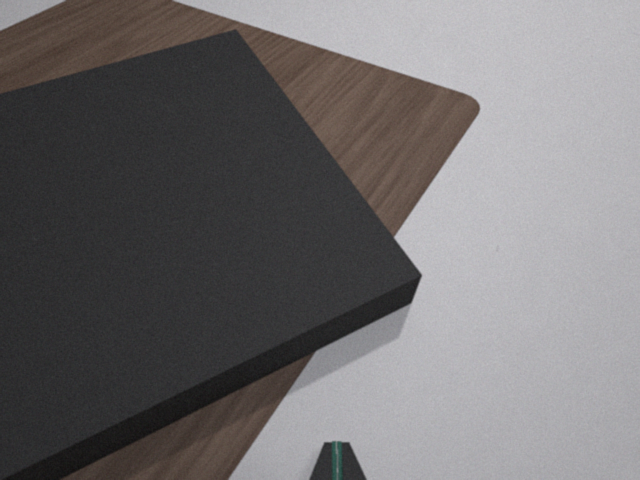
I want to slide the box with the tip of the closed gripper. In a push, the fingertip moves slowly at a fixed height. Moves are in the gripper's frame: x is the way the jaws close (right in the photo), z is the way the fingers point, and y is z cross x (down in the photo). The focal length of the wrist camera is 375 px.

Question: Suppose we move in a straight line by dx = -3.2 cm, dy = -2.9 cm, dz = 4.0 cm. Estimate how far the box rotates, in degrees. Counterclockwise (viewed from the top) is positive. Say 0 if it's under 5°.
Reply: 0

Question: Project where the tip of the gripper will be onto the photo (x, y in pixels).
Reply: (253, 316)

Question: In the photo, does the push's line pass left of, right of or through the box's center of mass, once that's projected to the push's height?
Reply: Through it
